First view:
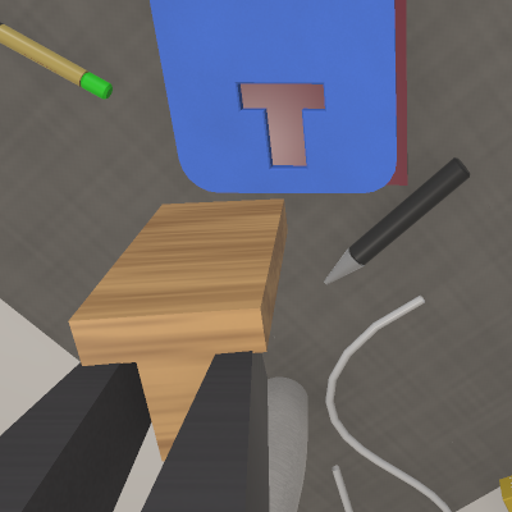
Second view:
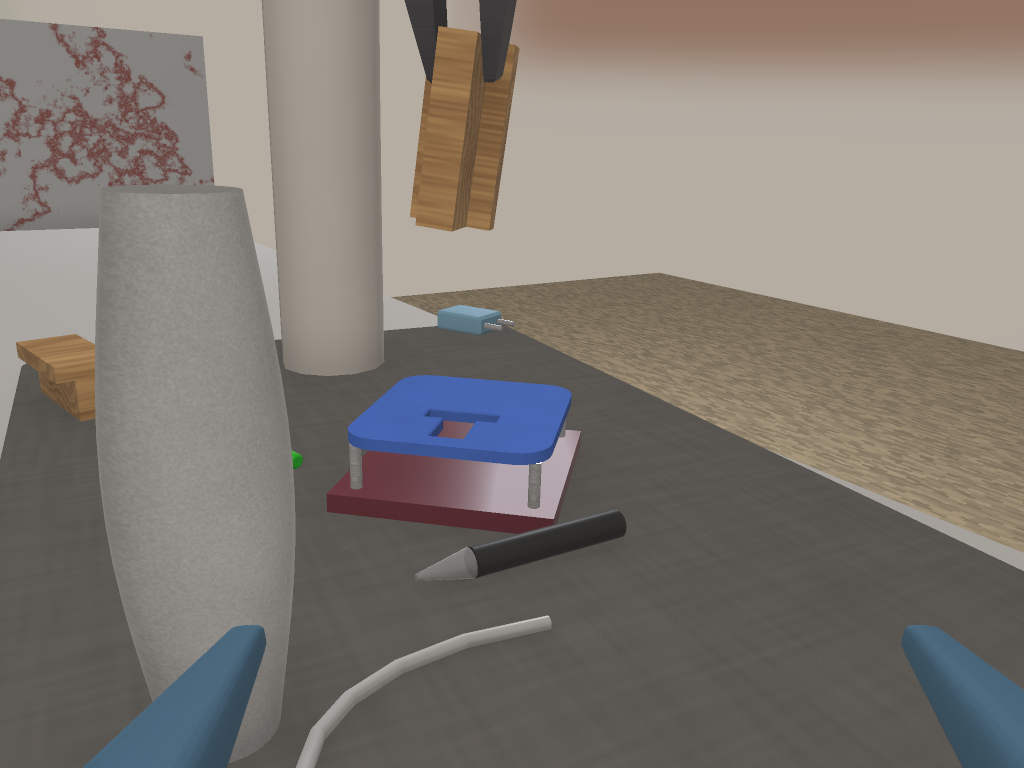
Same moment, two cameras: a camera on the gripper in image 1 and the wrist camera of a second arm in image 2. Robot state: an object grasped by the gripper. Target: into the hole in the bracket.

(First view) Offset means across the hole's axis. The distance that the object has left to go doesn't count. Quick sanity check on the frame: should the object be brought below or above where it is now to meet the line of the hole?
Above
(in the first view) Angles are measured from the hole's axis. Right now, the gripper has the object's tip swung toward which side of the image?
Left
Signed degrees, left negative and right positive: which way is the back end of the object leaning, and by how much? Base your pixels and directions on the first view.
+7°
